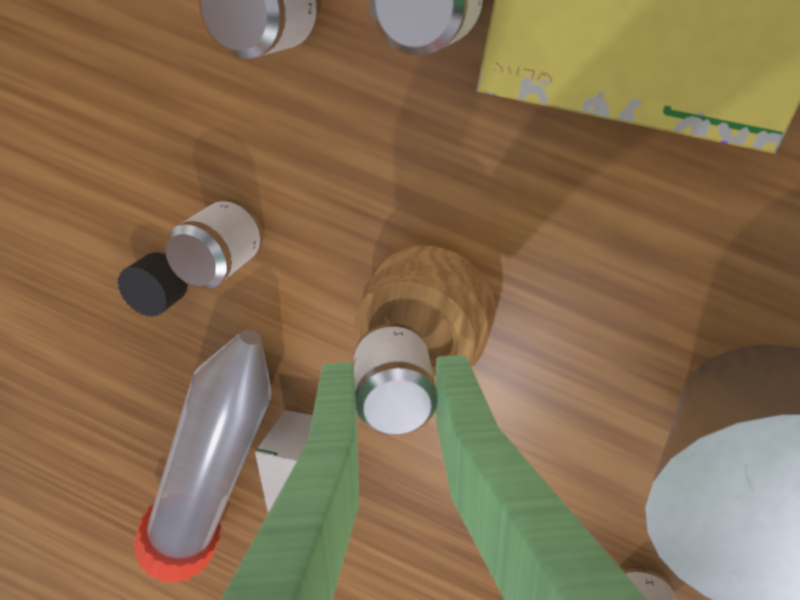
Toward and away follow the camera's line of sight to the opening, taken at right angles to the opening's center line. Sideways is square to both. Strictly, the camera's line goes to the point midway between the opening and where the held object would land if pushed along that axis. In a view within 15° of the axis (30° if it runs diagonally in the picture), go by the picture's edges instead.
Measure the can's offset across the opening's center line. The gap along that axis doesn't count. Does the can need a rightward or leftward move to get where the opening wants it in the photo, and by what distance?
Rightward, 3.9 mm
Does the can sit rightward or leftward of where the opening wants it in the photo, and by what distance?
Leftward, 3.9 mm
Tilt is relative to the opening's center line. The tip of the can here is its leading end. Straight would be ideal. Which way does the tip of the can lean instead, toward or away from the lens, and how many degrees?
Away from the lens, 10.7°
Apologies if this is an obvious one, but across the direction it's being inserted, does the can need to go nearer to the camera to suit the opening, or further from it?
nearer
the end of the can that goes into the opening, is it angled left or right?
left
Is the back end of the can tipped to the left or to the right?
right
